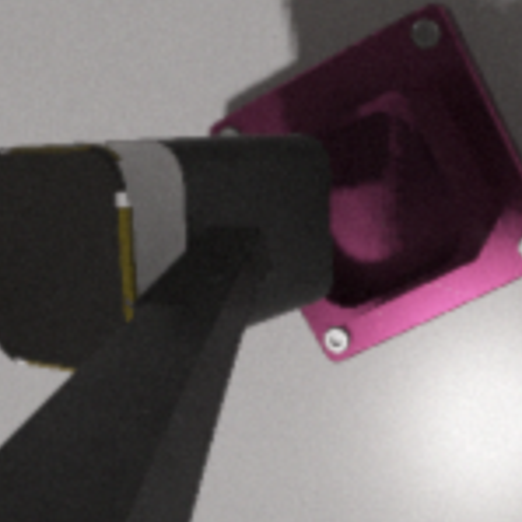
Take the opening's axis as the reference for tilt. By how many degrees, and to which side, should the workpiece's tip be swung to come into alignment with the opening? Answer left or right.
11.9 degrees, left

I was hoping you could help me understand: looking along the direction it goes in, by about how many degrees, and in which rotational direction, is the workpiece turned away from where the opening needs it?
25.0° clockwise

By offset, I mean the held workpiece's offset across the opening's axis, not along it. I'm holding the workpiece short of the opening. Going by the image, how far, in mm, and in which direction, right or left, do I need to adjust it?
15.4 mm, right

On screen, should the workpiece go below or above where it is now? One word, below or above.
below

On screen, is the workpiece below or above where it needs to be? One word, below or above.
above

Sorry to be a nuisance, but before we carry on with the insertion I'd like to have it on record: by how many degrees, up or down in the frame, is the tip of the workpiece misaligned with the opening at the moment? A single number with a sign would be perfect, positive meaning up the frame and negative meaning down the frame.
-7.4°

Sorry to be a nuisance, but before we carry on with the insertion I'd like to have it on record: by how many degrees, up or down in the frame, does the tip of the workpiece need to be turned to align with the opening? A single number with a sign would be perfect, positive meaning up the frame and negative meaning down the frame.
+7.4°
